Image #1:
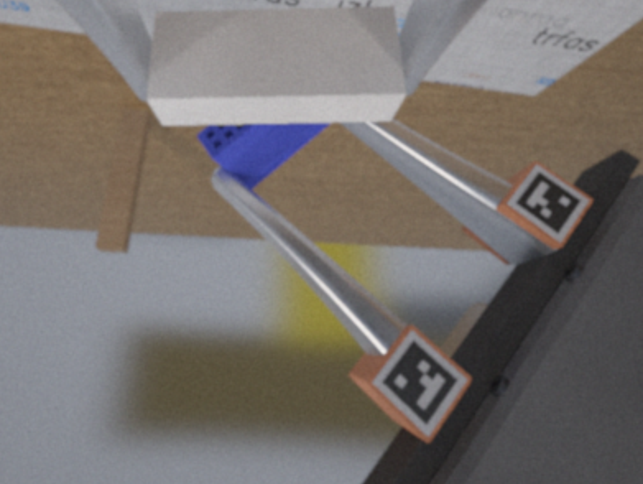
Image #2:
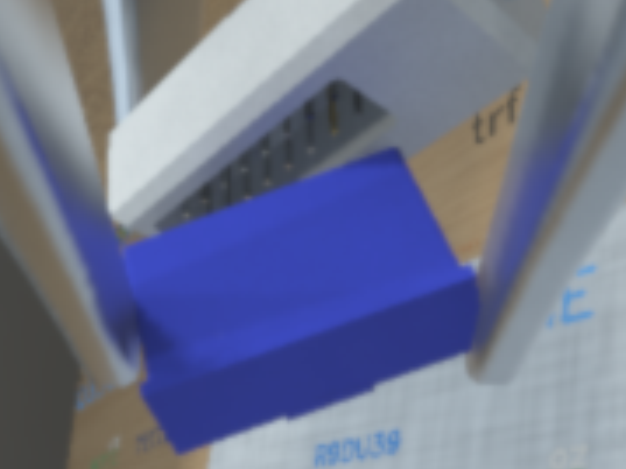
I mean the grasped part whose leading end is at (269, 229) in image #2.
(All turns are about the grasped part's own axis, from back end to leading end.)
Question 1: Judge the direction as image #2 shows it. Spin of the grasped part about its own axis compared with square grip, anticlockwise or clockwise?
anticlockwise

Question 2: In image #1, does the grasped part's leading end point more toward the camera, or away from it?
toward

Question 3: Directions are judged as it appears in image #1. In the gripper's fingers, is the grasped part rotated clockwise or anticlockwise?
clockwise

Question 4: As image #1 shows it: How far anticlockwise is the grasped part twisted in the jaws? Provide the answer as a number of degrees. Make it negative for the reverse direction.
-14.0

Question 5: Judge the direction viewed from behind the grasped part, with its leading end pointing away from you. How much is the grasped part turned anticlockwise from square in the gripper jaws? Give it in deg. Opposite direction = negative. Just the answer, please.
14.0
